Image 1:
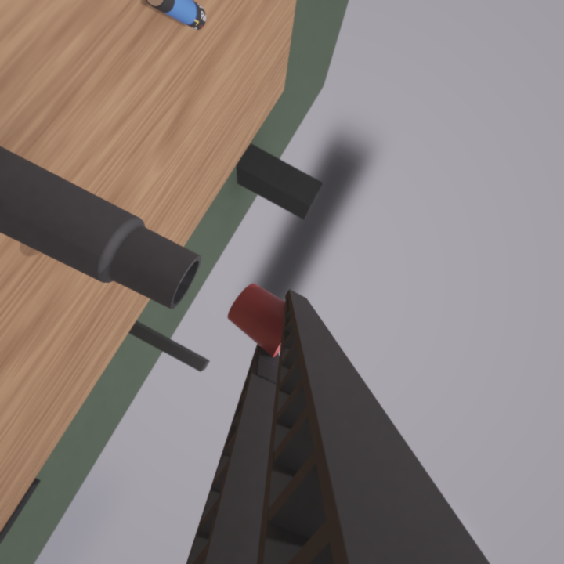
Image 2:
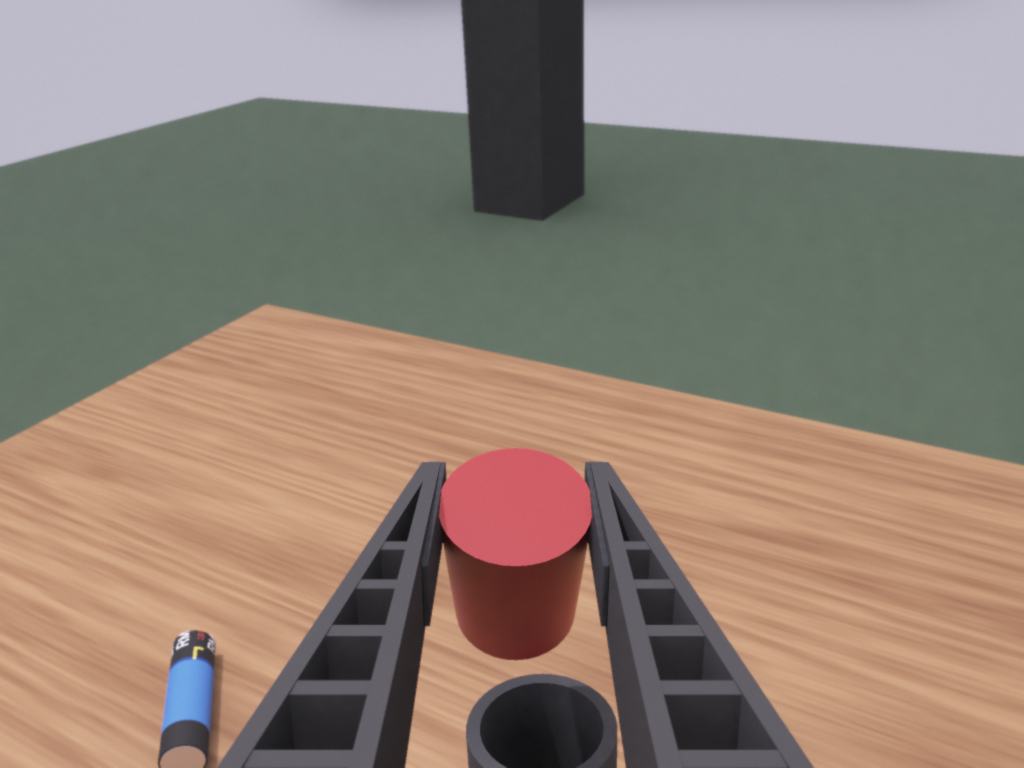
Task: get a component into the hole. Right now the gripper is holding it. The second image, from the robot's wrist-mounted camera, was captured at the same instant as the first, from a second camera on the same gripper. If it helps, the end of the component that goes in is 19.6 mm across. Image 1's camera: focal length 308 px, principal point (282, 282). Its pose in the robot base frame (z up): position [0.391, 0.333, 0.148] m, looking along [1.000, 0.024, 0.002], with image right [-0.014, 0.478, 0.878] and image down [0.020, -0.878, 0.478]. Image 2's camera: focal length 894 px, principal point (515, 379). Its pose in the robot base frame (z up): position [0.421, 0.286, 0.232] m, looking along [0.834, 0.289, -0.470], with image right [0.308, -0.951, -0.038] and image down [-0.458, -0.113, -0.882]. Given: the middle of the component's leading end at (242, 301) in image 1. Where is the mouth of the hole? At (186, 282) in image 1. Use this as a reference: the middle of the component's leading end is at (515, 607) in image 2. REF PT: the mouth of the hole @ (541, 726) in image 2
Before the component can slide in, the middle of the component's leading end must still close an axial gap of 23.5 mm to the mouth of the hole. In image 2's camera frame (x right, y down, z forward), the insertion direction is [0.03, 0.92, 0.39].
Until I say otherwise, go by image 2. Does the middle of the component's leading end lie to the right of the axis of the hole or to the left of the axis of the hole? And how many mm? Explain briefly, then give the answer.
Leading end at (515, 607), hole at (541, 726)
Gap along the axis ≈ 23.5 mm
Pushed straight in, it lands at (520, 726)
Its miss has a component of 21.1 px left
Scale that way ≈ 6.18 px/mm
Offset = 21.1 / 6.18 = 3.4 mm
So: 3.4 mm left
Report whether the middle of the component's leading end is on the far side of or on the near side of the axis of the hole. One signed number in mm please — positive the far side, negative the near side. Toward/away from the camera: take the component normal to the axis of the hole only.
0.2
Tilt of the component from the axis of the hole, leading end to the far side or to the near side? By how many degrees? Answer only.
18 degrees to the far side
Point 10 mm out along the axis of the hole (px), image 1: (208, 293)
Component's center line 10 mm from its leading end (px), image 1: (261, 315)
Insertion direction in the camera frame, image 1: [-0.88, -0.46, -0.09]
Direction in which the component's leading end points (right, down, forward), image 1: [-0.81, -0.55, 0.20]
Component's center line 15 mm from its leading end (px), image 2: (515, 544)
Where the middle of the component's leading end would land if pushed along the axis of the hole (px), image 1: (189, 275)
